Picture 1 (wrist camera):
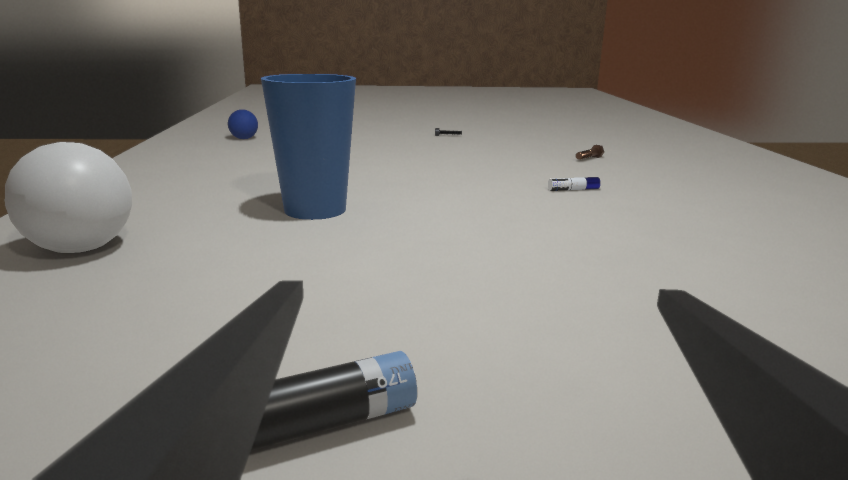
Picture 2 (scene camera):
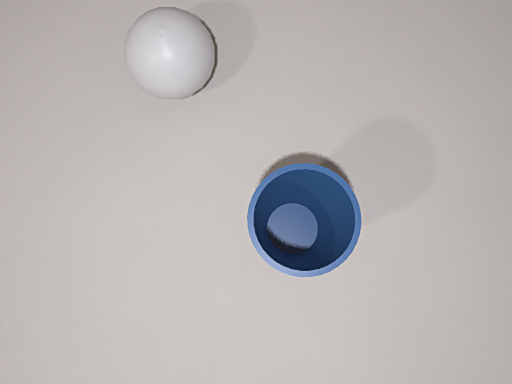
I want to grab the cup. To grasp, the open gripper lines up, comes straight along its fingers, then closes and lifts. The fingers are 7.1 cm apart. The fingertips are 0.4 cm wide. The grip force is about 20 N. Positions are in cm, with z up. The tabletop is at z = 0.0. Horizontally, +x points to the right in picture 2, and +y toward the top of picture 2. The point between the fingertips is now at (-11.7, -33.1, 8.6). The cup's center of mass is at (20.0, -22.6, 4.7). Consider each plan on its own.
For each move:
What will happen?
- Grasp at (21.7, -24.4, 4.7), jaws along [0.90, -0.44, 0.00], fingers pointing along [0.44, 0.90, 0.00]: A finger hits the cup on the way in.
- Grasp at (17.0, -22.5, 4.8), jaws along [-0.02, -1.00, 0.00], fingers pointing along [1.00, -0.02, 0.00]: The fingers miss it, and close on air.
